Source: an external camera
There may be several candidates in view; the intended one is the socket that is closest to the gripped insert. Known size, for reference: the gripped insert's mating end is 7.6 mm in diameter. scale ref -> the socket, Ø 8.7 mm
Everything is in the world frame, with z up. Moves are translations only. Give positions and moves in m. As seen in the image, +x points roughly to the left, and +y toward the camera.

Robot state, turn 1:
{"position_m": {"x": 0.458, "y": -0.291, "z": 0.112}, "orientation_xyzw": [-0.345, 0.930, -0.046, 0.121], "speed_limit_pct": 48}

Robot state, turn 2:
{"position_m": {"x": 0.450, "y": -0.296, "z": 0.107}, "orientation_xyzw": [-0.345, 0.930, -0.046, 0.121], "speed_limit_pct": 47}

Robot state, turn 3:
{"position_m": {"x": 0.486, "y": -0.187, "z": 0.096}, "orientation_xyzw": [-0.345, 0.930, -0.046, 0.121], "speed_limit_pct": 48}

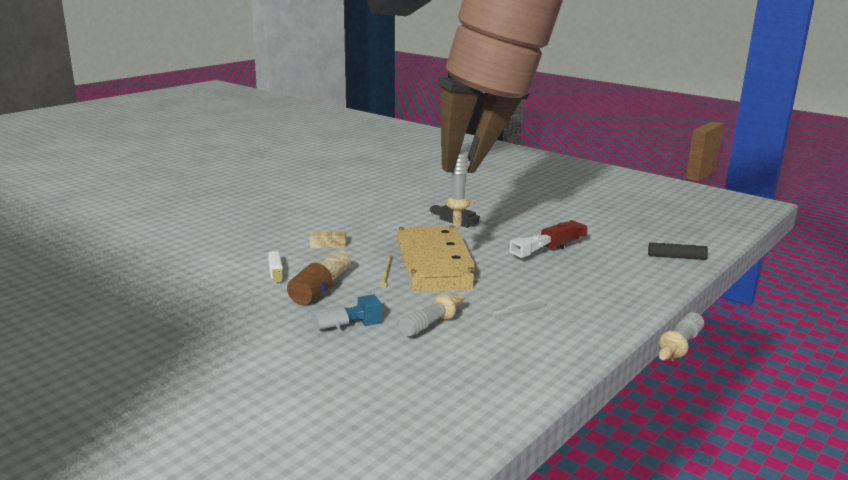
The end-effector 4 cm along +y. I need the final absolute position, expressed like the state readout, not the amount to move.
{"x": 0.486, "y": -0.147, "z": 0.096}
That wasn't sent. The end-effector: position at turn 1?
{"x": 0.458, "y": -0.291, "z": 0.112}
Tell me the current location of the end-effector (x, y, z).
{"x": 0.486, "y": -0.187, "z": 0.096}
